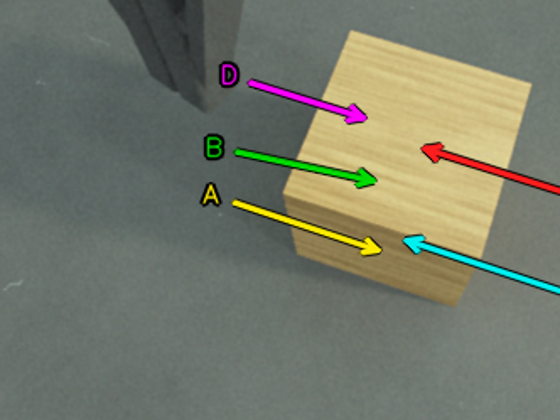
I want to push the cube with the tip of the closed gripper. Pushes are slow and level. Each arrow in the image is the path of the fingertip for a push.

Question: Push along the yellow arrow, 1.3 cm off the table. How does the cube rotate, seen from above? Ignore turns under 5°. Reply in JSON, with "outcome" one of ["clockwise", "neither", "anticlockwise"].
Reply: {"outcome": "anticlockwise"}
